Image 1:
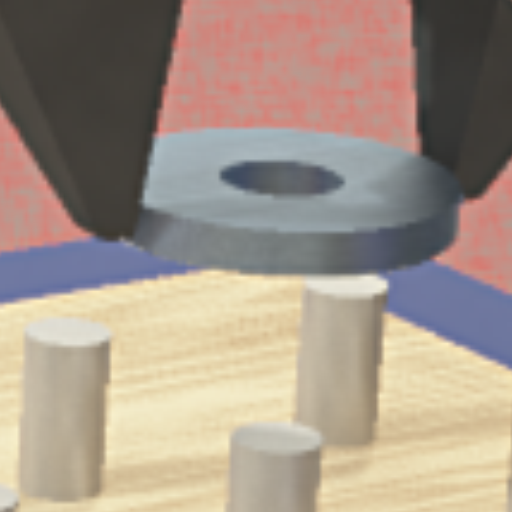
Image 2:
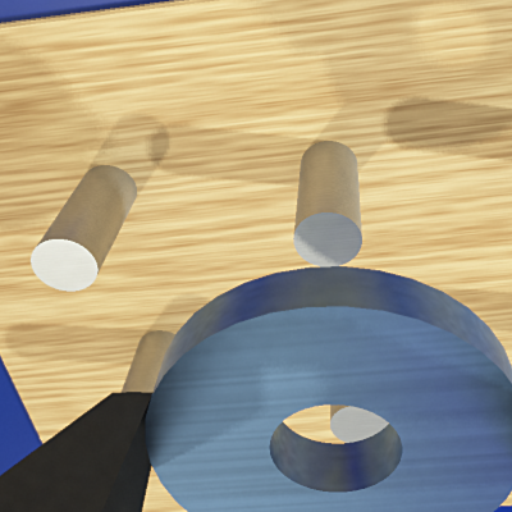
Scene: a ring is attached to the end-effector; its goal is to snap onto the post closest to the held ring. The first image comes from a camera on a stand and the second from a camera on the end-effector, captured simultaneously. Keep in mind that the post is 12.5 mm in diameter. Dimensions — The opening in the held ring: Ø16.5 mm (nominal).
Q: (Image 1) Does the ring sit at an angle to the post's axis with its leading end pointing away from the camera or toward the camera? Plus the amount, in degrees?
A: 0°
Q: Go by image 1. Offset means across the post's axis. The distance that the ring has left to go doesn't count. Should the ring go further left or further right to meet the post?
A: right
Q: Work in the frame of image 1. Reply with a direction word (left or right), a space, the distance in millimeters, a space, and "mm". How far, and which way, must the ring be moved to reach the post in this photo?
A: right 1.9 mm
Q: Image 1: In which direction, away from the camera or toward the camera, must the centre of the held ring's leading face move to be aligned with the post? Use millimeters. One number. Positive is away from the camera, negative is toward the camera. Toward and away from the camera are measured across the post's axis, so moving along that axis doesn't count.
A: -0.5
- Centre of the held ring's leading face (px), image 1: (278, 223)
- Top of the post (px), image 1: (277, 437)
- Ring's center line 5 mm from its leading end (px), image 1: (281, 187)
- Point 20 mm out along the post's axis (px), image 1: (287, 297)
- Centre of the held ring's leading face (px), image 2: (335, 402)
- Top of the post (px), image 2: (327, 240)
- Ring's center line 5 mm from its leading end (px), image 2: (335, 439)
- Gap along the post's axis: 30.2 mm
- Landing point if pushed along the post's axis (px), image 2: (335, 246)
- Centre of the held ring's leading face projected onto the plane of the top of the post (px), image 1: (263, 435)
